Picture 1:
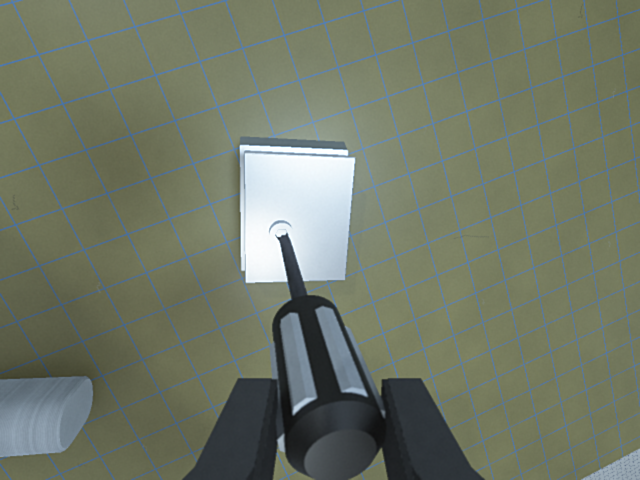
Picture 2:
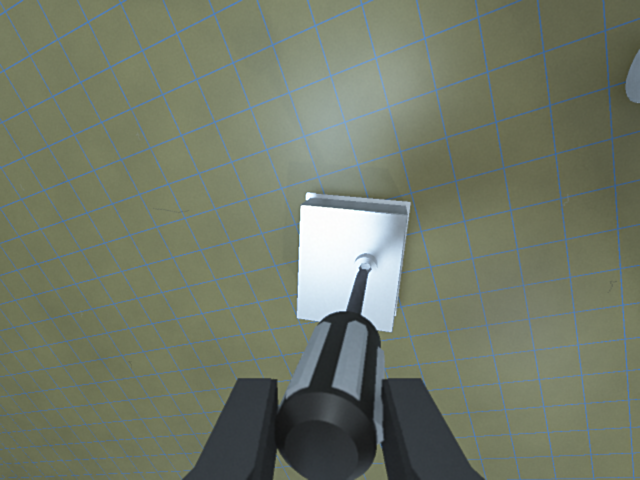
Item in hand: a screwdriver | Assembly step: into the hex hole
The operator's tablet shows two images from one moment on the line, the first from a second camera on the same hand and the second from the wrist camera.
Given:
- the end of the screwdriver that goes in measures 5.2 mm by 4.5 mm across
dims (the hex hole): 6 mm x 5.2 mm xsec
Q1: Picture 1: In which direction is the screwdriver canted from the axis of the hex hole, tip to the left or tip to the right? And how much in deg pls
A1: Right, 1°

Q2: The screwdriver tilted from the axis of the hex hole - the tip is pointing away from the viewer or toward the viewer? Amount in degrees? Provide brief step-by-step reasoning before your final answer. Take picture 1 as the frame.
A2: Tip at [284, 239]
50 mm back along its center line: [300, 299]
If it were straight, that would be at [300, 288]
The difference has a component of 10.7 px away from the viewer
At about 2.99 px/mm, that's 10.7 / 2.99 = 3.6 mm
Its back end leans asin(3.6 / 50) = 4° that way, so its tip points toward the viewer
Answer: Toward, 4°

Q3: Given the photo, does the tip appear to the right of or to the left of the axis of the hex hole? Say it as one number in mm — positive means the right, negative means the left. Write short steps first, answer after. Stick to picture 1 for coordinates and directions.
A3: Tip at [284, 239], hex hole at [281, 235]
Gap along the axis ≈ 6.1 mm
Pushed straight in, it lands at [283, 235]
Its miss has a component of 1.2 px to the right
Scale that way ≈ 2.24 px/mm
Offset = 1.2 / 2.24 = 0.5 mm
Answer: +0.5

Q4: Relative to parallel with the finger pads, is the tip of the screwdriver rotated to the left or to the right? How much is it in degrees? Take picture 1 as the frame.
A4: Left, 11°
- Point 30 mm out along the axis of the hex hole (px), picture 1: [289, 258]
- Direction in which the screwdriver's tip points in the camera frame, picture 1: [-0.19, -0.37, 0.91]
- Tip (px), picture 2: [362, 273]
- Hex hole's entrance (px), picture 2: [364, 268]
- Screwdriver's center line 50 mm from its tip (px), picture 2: [351, 321]
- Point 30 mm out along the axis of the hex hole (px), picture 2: [359, 296]
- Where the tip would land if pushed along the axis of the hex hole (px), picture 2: [363, 268]
